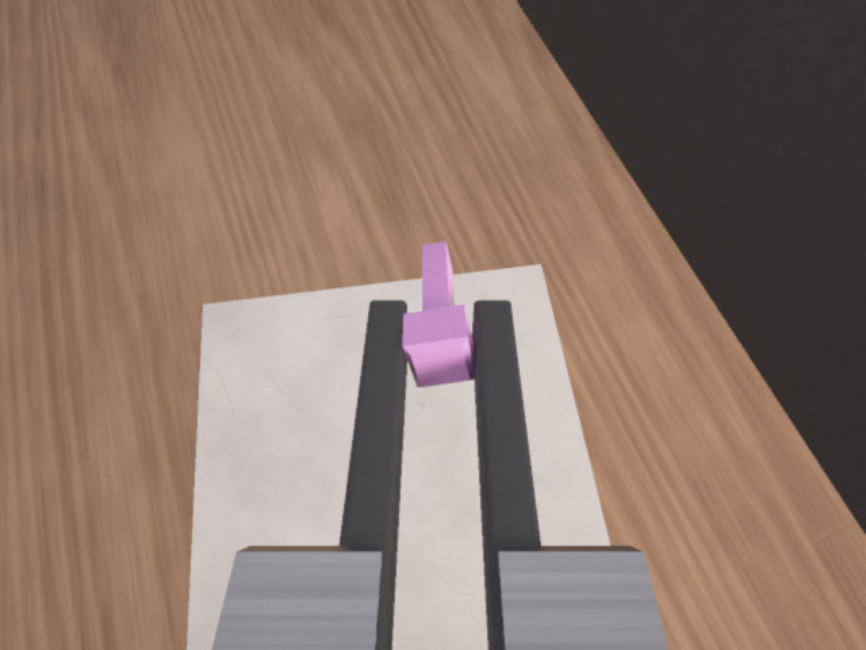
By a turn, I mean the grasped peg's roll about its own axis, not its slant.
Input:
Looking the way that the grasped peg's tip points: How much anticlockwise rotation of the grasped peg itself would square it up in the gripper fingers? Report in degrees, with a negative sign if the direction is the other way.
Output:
-11
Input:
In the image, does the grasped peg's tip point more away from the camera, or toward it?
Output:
away
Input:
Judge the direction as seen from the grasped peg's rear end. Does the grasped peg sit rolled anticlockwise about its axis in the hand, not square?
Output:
yes
